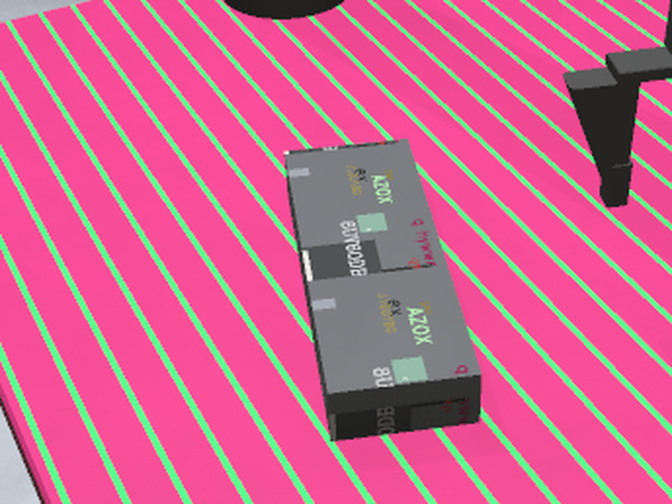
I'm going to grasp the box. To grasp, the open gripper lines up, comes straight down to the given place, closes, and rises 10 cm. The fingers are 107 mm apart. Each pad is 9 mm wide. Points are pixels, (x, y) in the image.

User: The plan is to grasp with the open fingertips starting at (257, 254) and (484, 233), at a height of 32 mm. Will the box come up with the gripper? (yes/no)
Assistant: no
